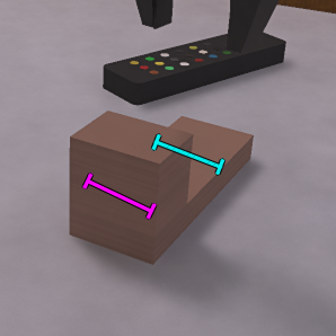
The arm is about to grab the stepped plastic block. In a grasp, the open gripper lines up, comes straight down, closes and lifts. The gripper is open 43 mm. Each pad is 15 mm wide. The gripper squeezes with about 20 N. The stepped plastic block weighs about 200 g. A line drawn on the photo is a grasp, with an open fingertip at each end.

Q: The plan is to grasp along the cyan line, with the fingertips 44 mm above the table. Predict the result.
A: A finger catches its edge, and pushes it aside.
